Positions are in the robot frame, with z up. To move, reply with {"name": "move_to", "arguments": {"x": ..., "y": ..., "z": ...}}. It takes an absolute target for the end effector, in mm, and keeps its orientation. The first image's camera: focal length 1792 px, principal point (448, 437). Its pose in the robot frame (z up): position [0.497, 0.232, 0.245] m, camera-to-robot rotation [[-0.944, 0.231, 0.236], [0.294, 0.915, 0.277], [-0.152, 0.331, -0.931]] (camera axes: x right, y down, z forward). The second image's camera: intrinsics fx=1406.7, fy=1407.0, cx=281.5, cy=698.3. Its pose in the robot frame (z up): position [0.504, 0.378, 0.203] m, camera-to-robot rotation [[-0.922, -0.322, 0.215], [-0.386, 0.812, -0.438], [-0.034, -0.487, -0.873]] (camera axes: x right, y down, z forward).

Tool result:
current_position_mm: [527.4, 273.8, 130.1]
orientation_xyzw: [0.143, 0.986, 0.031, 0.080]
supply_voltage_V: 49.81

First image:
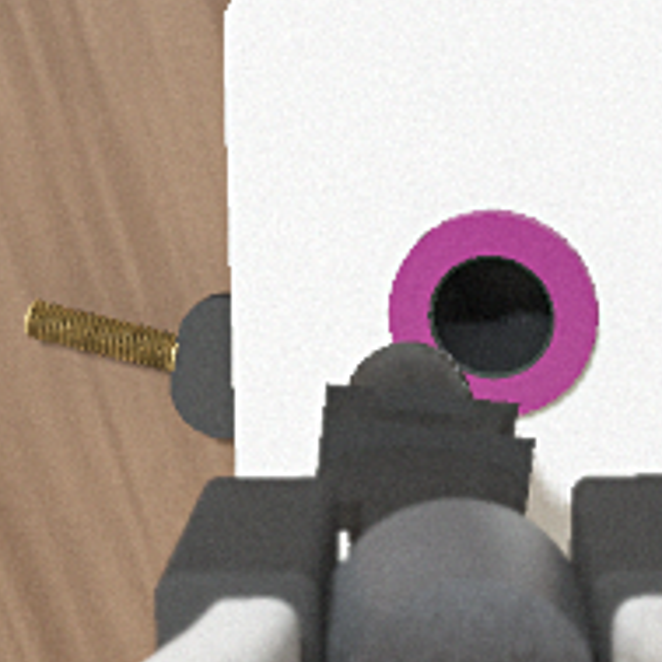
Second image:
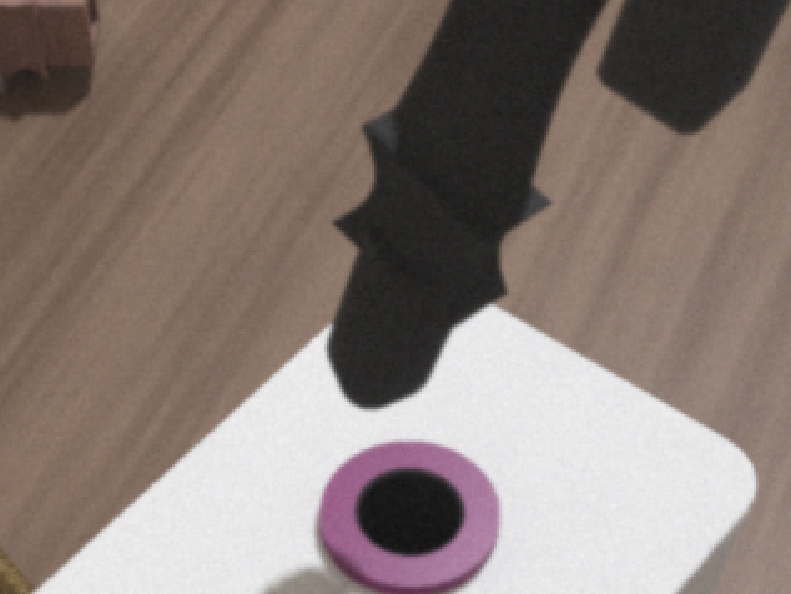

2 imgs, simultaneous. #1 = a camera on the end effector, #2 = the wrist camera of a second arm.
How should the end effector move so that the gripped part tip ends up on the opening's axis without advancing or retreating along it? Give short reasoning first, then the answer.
Now at [527.4, 273.8, 130.1]
Move by [-6.1, -0.1, 0.0]
x: 527.4 - 6.1 = 521.3
y: 273.8 - 0.1 = 273.7
z: 130.1 + 0.0 = 130.1
Answer: {"name": "move_to", "arguments": {"x": 521.3, "y": 273.7, "z": 130.1}}
